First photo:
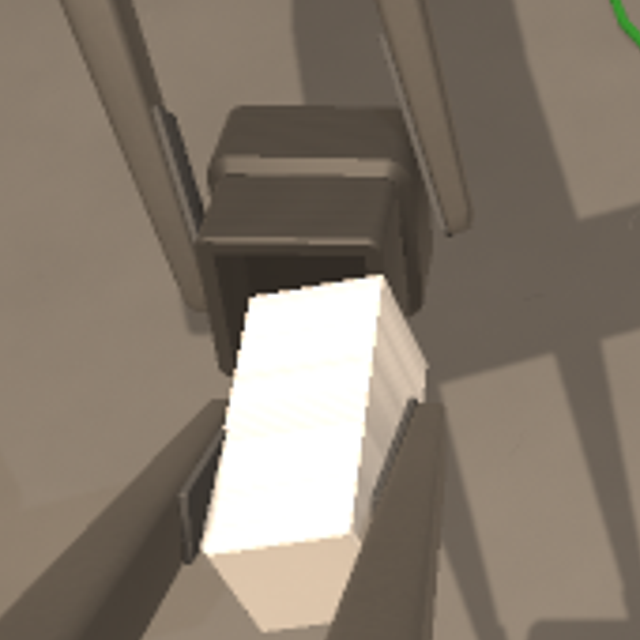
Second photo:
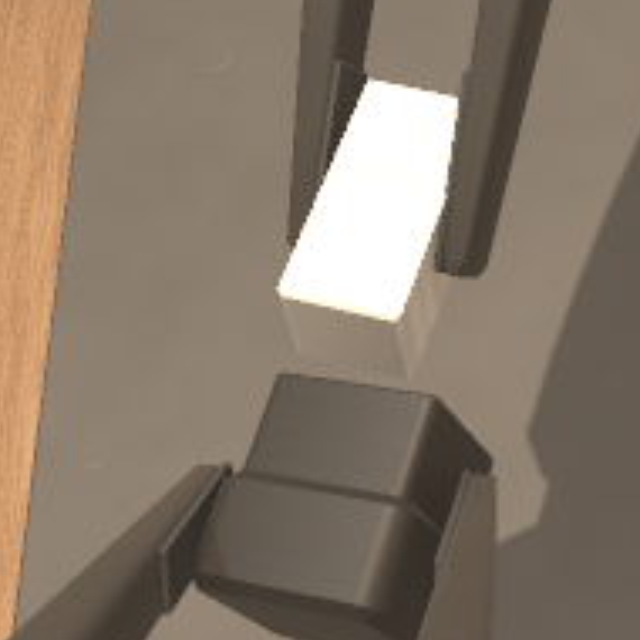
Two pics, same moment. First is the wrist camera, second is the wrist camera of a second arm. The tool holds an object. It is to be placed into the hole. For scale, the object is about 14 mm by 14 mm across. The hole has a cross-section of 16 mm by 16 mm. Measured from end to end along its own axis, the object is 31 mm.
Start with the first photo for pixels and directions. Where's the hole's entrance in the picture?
(297, 313)
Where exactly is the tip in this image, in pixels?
(341, 327)
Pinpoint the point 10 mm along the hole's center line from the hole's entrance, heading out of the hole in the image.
(280, 375)
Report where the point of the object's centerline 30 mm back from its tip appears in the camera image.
(305, 572)
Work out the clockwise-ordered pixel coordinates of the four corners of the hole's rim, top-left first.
(212, 253), (364, 256), (378, 369), (234, 366)
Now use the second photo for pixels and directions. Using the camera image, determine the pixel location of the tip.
(346, 338)
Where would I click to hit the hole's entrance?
(389, 416)
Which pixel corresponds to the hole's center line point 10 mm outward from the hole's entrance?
(416, 336)
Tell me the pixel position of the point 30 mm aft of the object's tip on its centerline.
(427, 133)
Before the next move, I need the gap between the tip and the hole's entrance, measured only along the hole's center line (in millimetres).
7.0 mm
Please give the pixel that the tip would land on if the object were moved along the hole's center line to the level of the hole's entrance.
(326, 395)
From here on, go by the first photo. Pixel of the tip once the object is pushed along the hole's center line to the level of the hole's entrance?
(351, 285)
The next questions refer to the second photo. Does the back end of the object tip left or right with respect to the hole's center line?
right
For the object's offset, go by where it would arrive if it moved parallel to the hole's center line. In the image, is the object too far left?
Yes
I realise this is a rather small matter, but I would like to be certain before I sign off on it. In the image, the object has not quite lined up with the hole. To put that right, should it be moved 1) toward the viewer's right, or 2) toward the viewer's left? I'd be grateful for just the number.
1
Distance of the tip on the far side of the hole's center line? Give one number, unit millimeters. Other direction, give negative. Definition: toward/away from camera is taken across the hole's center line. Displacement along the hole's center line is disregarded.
-0.4
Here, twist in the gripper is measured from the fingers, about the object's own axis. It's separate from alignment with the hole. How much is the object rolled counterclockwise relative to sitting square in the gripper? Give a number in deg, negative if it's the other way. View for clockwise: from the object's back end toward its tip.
13
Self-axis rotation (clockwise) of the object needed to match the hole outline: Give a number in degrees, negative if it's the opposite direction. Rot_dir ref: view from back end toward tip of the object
13
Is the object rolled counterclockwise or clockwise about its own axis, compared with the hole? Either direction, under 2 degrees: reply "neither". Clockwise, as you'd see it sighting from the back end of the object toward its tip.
counterclockwise
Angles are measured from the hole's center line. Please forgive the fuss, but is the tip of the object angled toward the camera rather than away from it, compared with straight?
Yes
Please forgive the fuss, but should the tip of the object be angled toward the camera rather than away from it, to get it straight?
No
